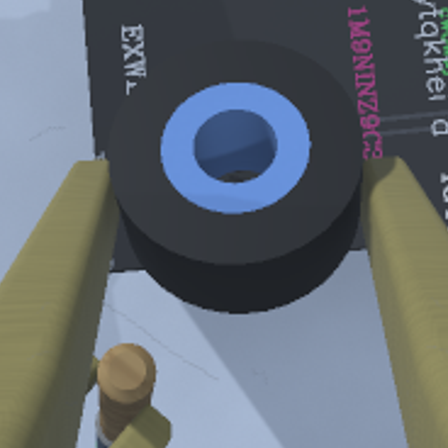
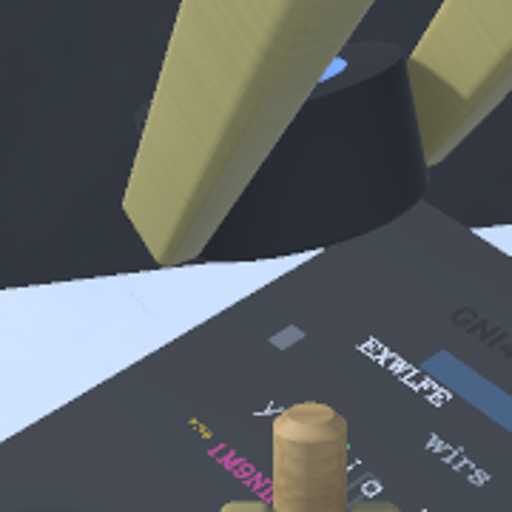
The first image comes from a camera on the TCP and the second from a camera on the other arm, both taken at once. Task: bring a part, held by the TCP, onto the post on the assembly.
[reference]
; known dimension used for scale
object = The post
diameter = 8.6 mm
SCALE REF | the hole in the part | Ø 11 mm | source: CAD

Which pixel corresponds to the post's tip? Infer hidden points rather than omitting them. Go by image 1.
(127, 370)
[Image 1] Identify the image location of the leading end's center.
(242, 204)
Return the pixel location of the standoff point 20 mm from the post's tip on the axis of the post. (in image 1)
(129, 345)
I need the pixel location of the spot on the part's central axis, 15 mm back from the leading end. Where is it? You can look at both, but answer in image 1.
(236, 152)
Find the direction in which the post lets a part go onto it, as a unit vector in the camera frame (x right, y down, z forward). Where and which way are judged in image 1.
[-0.11, 0.39, 0.92]
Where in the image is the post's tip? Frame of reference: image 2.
(310, 413)
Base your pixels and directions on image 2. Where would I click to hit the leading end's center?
(300, 214)
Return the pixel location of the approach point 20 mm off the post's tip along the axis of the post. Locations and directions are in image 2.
(310, 247)
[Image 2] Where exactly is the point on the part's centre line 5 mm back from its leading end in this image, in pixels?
(290, 176)
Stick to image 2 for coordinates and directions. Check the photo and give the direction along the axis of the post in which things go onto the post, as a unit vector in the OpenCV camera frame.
[0.00, 0.89, 0.46]
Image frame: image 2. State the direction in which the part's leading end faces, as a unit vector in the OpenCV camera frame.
[0.22, 0.88, 0.42]
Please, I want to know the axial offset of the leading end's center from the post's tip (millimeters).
14.9 mm
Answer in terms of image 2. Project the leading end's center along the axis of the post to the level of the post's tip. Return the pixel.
(300, 324)
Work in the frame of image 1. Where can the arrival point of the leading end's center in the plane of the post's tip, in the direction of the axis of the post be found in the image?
(232, 232)
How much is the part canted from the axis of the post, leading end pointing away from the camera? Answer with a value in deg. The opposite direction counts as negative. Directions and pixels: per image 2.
-2.3
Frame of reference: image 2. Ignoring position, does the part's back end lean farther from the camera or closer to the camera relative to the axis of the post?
farther
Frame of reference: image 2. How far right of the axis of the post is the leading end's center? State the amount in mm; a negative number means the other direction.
-1.3
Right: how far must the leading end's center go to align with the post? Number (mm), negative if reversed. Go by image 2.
1.3
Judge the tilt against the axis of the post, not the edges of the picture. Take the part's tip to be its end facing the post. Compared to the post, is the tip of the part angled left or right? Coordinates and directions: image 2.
Right.
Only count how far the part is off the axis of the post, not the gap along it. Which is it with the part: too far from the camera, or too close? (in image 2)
Too far from the camera, 25.8 mm.
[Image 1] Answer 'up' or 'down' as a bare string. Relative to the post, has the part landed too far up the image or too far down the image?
up
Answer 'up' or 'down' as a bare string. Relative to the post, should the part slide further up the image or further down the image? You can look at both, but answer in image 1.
down
